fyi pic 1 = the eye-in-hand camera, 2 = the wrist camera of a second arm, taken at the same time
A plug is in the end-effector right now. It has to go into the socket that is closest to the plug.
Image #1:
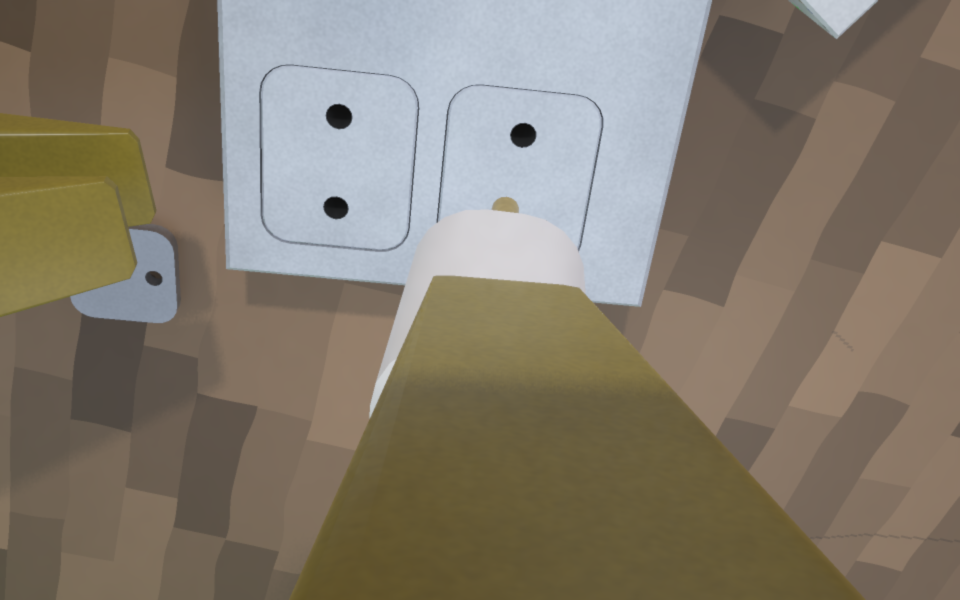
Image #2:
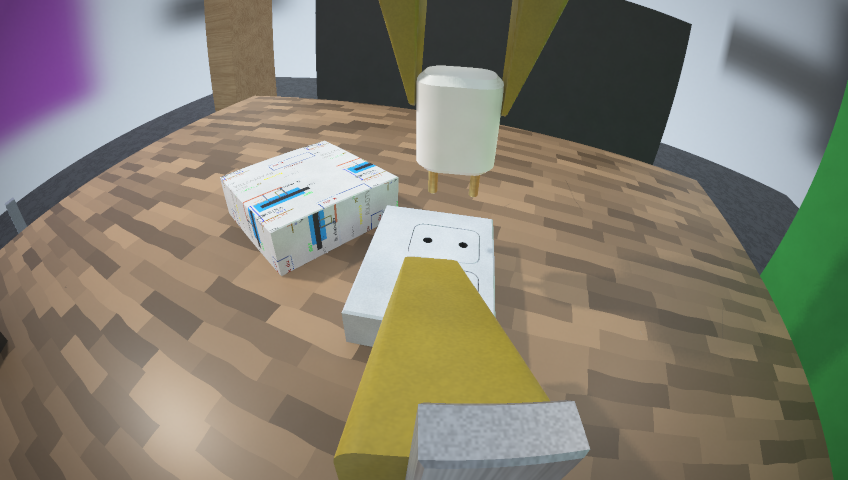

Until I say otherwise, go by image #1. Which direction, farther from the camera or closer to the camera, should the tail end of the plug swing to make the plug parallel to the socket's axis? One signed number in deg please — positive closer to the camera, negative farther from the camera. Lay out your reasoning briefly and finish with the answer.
Tip at [499, 261]
10 mm back along its center line: [495, 288]
If it were straight, that would be at [500, 291]
The difference has a component of 3.0 px closer to the camera
At about 5.53 px/mm, that's 3.0 / 5.53 = 0.5 mm
Its tail end leans asin(0.5 / 10) = 3° that way, so its tip points farther from the camera
Final answer: -3
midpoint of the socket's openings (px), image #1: [516, 181]
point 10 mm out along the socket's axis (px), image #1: [519, 202]
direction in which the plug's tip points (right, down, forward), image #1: [0.07, -0.47, 0.88]
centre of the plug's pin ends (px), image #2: [452, 193]
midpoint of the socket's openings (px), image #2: [445, 242]
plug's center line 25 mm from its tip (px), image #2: [456, 145]
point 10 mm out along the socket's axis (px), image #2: [447, 227]
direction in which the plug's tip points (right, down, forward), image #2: [-0.01, 0.75, 0.66]
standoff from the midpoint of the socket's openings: 32.5 mm
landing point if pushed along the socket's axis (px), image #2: [445, 247]
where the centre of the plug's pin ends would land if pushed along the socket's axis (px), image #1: [494, 181]

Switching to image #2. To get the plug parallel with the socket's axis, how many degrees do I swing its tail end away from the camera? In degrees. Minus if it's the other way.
5

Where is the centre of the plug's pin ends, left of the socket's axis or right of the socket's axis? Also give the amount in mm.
0.5 mm right
